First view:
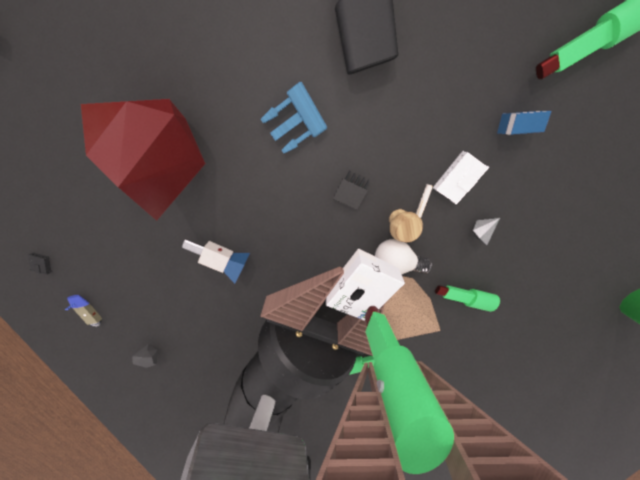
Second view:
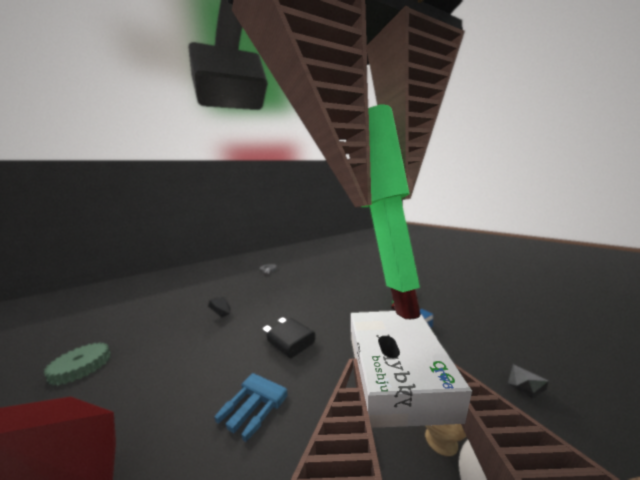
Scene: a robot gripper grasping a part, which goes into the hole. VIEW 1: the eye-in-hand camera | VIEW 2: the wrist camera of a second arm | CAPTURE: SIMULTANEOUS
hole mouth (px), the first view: (357, 294)
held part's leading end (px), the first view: (371, 313)
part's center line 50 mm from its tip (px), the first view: (396, 376)
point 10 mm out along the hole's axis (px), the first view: (359, 306)
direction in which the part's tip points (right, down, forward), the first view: [0.01, -0.22, 0.98]
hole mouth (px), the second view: (388, 346)
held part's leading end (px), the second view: (407, 314)
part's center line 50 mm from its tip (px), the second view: (381, 189)
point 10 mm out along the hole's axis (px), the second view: (389, 325)
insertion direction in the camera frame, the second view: [0.05, 0.95, 0.32]
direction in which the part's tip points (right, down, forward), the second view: [0.21, 0.98, 0.00]
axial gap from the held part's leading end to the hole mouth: 13.6 mm
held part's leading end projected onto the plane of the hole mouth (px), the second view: (405, 342)
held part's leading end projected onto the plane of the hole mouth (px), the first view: (367, 297)
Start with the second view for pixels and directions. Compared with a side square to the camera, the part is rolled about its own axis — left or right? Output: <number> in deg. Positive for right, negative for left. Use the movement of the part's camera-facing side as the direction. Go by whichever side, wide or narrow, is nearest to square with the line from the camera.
26
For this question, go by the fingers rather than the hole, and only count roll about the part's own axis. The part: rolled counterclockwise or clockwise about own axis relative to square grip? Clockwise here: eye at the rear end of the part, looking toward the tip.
clockwise
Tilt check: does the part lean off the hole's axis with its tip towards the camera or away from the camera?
towards
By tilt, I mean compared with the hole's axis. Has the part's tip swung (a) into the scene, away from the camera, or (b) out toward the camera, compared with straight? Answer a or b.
b
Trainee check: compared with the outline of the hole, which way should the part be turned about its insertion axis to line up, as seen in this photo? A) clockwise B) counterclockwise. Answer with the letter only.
A
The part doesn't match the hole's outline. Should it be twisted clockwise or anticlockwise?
clockwise
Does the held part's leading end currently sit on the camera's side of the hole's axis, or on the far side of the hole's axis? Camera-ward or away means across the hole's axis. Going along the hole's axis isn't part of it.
far side
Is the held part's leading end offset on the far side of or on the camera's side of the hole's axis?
far side
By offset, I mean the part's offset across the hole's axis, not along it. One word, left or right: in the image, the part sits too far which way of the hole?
right
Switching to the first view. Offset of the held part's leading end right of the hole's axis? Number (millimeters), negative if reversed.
6.6
